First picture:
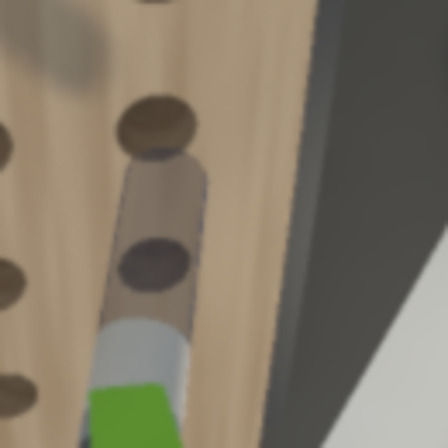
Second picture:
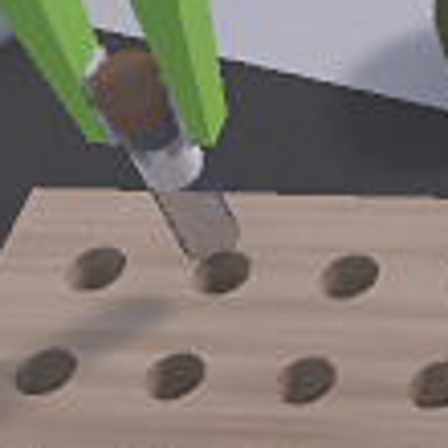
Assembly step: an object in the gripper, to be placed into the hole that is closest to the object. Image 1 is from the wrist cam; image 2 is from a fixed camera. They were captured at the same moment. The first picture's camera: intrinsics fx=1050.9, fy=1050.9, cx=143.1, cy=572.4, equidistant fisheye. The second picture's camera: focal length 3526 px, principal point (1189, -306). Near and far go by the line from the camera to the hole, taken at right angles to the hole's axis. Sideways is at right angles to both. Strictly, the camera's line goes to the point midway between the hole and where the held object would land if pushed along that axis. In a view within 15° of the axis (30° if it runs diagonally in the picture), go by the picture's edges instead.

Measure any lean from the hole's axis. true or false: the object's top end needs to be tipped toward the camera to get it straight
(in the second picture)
false
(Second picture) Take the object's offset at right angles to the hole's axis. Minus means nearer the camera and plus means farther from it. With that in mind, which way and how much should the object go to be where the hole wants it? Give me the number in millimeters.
+0.8 mm
